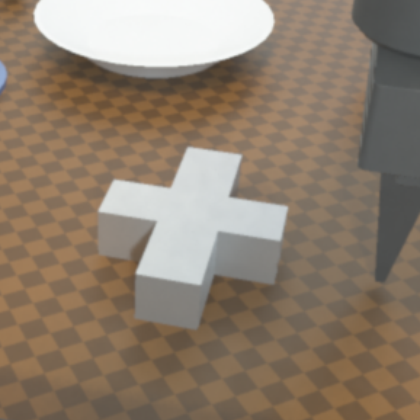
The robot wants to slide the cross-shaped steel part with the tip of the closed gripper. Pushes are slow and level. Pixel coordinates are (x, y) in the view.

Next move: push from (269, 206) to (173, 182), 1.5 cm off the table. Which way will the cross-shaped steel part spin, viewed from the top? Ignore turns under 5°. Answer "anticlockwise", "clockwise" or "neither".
anticlockwise
